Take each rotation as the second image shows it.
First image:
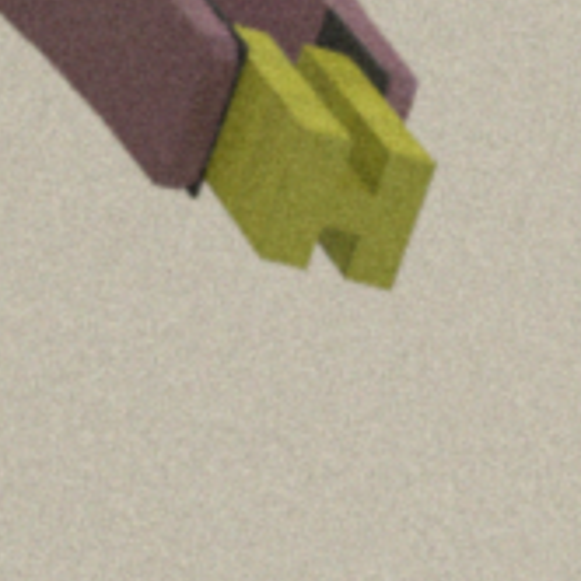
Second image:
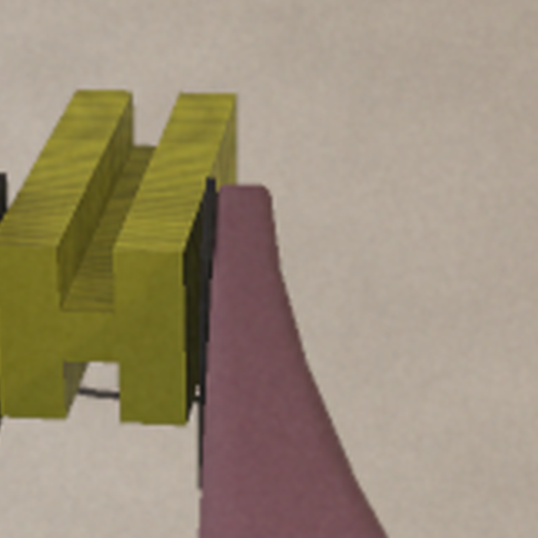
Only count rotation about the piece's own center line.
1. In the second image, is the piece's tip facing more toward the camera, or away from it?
away
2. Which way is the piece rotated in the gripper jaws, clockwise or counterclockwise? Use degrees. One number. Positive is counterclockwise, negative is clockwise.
2
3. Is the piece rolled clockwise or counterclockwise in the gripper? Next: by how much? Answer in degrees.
counterclockwise, 2°
